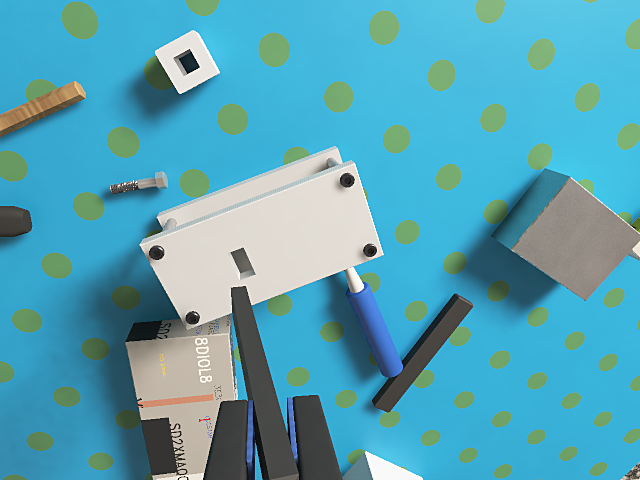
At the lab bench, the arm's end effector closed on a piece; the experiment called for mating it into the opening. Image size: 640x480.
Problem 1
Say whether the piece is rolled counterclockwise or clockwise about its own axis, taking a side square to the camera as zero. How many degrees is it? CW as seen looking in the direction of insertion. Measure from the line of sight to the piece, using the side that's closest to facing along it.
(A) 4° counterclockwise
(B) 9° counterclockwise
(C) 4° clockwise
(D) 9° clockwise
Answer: D
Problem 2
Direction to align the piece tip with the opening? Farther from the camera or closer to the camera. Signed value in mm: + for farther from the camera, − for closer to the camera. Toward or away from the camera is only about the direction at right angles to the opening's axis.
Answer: -5
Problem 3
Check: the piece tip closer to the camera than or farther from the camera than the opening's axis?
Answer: farther
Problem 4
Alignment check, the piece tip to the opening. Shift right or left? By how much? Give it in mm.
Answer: right, 1 mm
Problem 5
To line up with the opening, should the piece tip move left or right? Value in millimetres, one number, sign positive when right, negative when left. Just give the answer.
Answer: 1
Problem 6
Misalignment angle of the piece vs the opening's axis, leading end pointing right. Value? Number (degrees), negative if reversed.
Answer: -7
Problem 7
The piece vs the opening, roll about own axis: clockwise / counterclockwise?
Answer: clockwise
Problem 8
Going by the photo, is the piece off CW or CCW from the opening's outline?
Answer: It's off 20° CW.
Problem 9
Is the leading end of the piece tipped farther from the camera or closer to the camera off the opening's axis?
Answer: farther
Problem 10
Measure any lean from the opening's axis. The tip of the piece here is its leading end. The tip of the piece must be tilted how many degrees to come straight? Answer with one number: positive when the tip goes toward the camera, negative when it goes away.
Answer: +3°
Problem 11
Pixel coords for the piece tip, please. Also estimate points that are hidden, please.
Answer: (238,300)
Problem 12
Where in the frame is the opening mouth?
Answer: (241,264)
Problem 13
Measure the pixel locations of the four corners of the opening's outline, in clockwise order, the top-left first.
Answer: (227,253), (243,247), (255,274), (239,280)
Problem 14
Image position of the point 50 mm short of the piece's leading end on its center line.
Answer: (256,375)
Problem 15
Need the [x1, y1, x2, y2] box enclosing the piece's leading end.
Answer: [232, 287, 245, 313]
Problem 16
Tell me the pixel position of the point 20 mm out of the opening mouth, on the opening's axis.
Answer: (241,284)
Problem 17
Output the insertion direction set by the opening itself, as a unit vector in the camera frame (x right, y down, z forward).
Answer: [-0.14, -0.36, 0.92]
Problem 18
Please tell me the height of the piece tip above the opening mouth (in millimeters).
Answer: 24 mm
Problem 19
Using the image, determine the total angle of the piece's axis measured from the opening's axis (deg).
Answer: 7°
